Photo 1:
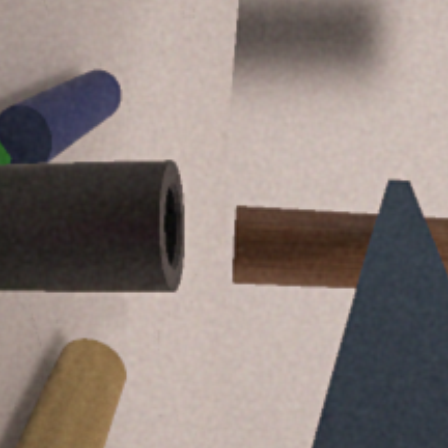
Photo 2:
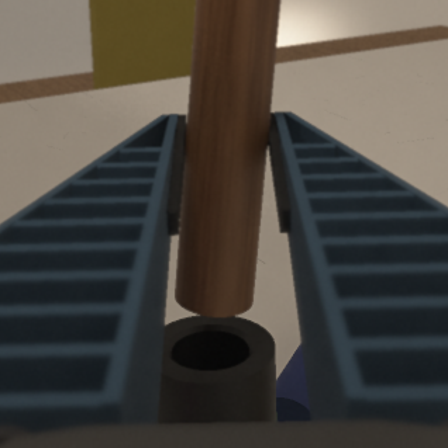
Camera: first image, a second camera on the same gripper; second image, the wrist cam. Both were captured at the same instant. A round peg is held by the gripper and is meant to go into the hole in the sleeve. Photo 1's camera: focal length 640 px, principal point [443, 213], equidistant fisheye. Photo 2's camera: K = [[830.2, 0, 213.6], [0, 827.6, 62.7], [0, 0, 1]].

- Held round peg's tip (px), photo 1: [234, 244]
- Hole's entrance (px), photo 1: [173, 226]
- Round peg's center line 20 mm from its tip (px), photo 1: [337, 249]
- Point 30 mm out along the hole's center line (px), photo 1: [324, 224]
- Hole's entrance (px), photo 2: [210, 346]
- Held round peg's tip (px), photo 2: [214, 297]
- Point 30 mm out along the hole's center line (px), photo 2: [205, 202]
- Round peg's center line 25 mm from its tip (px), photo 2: [224, 172]
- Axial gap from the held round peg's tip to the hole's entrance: 12 mm
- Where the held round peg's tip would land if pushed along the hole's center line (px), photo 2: [215, 357]
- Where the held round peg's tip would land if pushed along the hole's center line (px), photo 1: [171, 245]

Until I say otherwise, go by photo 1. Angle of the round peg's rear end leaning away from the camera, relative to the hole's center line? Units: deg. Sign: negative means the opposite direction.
4

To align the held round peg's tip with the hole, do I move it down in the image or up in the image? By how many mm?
4 mm up

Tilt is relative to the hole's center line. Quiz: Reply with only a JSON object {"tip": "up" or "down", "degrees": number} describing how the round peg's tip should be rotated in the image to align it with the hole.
{"tip": "down", "degrees": 4}

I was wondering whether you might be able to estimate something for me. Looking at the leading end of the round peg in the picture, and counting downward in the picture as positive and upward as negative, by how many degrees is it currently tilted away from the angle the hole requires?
-4°

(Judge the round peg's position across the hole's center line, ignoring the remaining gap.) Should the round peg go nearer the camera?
No

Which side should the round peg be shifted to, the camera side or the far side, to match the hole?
The far side, 2 mm.

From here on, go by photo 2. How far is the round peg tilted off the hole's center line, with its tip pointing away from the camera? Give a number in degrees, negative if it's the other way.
0
